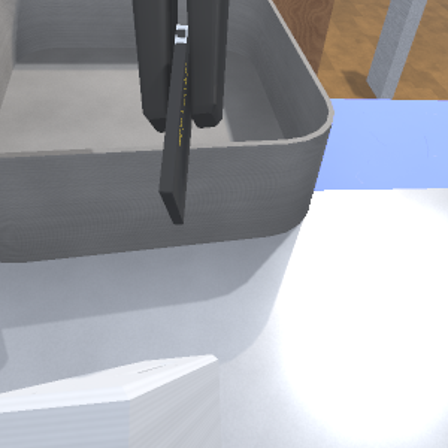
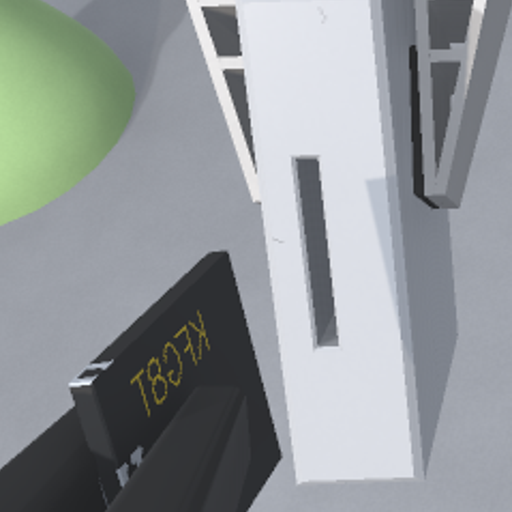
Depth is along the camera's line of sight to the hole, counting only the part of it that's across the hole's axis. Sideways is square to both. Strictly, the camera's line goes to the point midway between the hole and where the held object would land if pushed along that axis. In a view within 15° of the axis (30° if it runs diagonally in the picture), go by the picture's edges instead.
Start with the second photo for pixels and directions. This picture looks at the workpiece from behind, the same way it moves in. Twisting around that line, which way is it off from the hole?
Counterclockwise.
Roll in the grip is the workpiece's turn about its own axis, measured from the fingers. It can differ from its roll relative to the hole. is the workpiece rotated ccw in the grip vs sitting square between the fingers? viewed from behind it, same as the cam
yes
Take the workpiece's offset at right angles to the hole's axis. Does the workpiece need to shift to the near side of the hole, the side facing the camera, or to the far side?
near
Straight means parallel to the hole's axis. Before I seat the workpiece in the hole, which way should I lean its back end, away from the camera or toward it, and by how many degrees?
Toward the camera, by 3 degrees.
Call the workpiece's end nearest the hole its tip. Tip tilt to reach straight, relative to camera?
3° away from the camera.
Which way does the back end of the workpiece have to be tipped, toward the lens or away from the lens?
Toward the lens
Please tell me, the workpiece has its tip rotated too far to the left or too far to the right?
Too far to the right.
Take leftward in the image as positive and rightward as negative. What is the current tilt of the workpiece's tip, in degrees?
-4°
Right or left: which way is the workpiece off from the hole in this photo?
It's off to the left.
